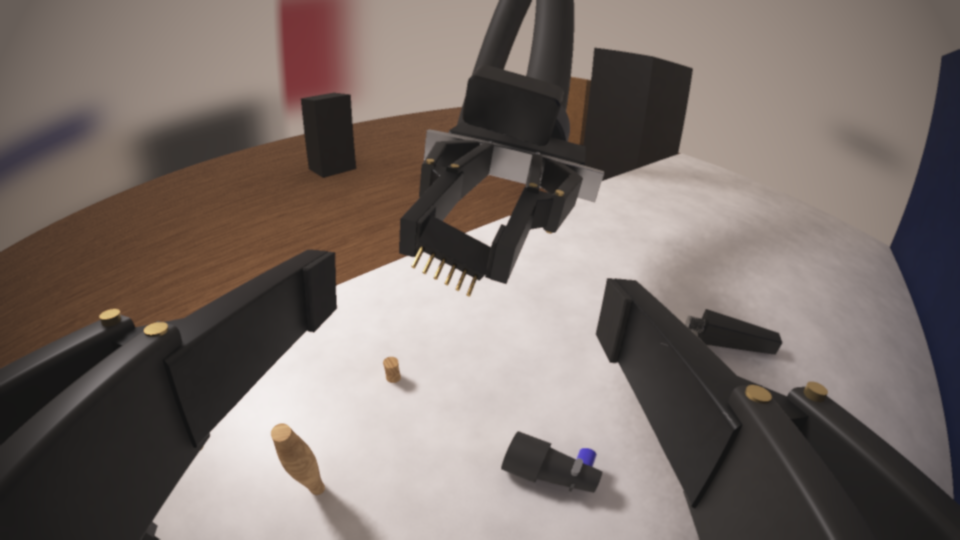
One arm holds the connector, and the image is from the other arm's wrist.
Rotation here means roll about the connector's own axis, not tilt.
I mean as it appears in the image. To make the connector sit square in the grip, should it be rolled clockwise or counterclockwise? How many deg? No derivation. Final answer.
20° counterclockwise
